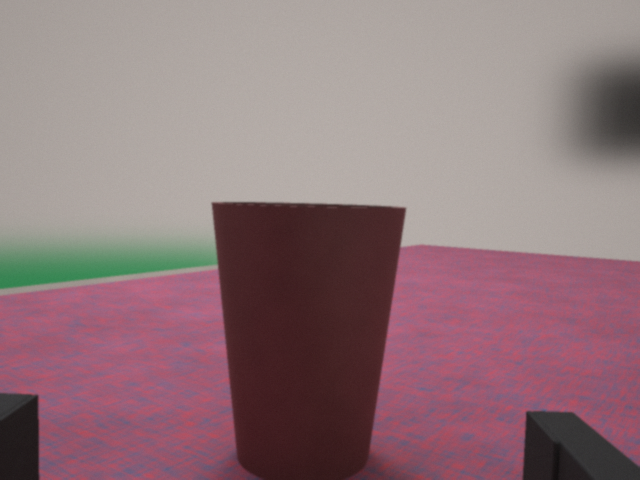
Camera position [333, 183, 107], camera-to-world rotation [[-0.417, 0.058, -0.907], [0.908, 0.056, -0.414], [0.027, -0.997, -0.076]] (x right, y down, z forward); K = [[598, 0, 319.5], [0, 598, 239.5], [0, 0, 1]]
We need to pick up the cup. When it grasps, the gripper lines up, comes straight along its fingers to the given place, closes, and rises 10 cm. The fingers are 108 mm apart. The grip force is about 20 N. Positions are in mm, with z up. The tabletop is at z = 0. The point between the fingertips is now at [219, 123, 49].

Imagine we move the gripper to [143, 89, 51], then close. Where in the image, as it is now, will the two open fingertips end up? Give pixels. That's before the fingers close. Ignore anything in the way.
[148, 344] and [447, 354]

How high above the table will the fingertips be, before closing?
51 mm

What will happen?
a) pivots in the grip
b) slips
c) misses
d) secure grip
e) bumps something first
b
